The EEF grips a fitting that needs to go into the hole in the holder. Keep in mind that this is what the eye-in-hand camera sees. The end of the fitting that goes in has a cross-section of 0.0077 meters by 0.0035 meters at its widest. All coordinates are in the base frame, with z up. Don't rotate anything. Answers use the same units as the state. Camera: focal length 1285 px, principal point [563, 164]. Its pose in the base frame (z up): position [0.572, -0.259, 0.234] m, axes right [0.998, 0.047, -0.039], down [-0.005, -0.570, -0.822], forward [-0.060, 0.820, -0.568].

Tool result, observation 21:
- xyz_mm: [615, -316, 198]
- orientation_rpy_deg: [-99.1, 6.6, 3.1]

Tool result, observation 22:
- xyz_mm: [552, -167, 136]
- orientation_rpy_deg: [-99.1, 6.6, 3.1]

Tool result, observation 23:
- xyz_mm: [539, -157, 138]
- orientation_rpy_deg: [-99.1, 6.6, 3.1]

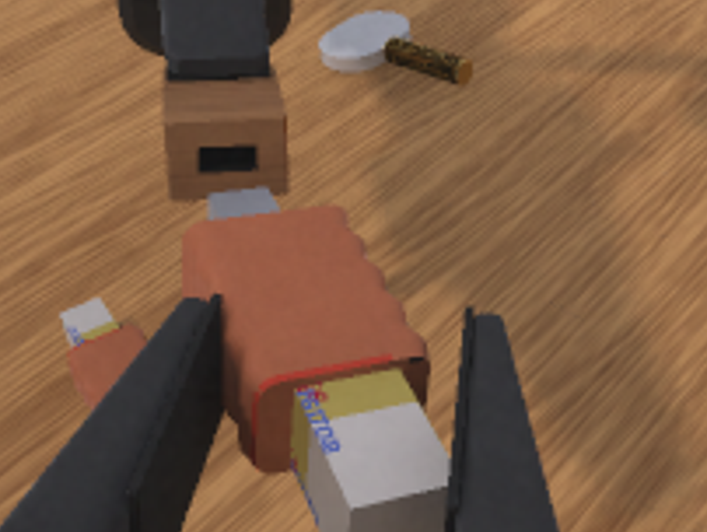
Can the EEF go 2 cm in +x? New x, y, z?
[559, -157, 138]
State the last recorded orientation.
[-99.1, 6.6, 3.1]
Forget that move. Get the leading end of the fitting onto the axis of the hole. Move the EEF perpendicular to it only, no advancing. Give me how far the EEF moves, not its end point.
[0, 0, 1]
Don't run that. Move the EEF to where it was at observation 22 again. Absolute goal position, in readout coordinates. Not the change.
[552, -167, 136]
